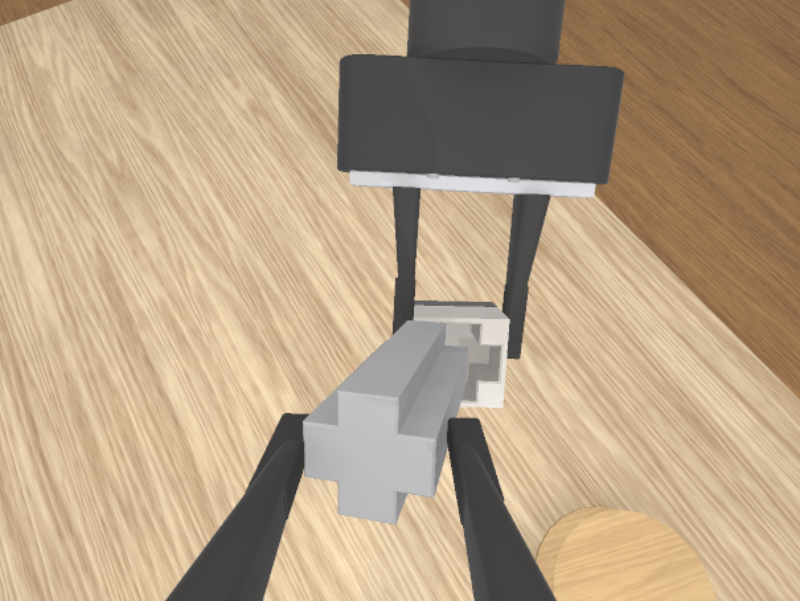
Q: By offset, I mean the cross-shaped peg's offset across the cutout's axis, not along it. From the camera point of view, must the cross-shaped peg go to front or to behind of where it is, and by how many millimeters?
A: To behind, 7 mm

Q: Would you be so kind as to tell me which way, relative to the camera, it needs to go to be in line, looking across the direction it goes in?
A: Away from the camera

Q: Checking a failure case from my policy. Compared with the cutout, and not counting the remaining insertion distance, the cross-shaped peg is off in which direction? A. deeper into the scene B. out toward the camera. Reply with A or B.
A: B

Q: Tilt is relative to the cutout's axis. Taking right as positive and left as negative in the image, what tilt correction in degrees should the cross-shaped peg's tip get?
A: -13°

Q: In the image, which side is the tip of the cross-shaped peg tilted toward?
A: Right

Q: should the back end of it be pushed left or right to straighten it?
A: right

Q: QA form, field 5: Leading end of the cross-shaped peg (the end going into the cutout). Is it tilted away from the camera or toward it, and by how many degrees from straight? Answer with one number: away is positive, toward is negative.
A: 4°

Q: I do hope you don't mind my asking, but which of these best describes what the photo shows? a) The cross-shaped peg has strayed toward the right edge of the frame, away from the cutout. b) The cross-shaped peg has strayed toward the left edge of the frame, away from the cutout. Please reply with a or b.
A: b
